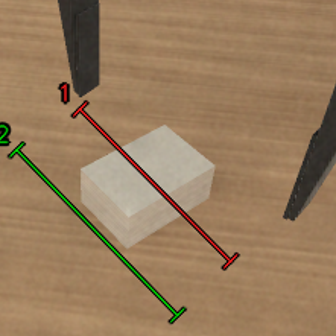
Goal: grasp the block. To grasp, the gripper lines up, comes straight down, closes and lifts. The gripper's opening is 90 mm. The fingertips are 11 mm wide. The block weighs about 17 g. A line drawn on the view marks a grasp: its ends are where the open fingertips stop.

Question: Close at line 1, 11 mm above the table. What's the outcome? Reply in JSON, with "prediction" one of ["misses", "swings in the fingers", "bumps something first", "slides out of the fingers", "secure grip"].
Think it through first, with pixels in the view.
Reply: Open fingertips: (80, 109) and (230, 261)
Way in: clear.
The fingers overlap it by 6 mm from their tips.
Width at the pads: 27 mm
Once gripped, the pads press on it head-on.
Weight: about 17 g
Center of mass: (146, 184), 1 mm horizontally from the middle of where it's gripped
The pads can hold that.
Answer: {"prediction": "secure grip"}
